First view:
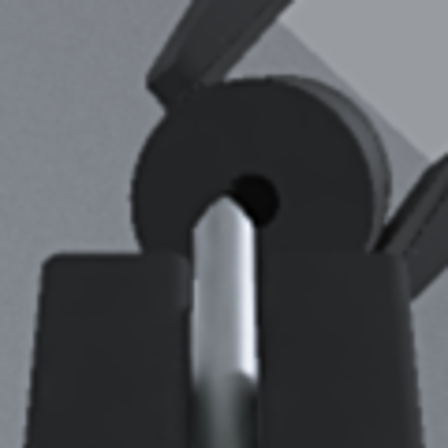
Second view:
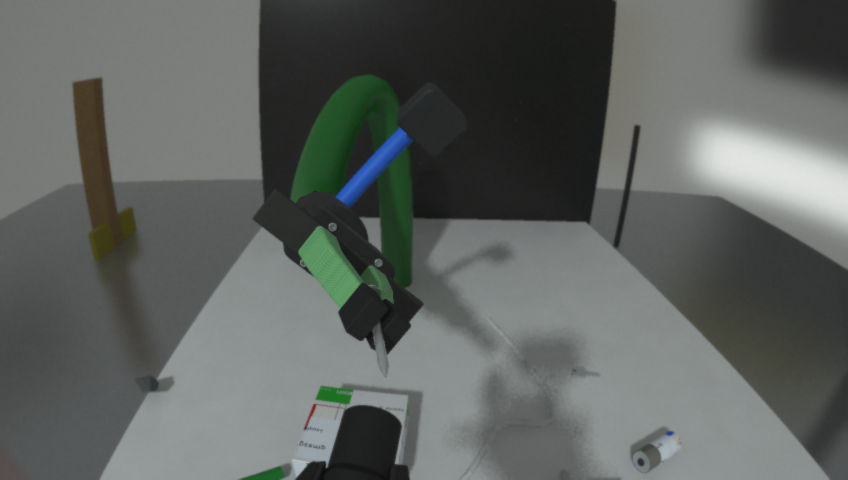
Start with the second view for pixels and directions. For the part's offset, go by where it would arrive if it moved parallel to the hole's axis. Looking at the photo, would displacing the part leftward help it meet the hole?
Yes
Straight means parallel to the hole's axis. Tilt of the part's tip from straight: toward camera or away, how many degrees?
Toward, 14°
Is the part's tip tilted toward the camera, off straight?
Yes.
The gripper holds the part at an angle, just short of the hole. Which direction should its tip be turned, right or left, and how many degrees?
Left, 16 degrees
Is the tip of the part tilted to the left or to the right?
The tip is tilted to the right.
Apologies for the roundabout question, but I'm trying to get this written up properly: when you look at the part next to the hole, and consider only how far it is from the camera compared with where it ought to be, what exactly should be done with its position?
Move it farther from the camera
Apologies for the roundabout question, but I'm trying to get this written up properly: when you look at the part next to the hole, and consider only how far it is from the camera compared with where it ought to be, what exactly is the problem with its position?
It's too close to the camera
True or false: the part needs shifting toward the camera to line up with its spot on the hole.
False
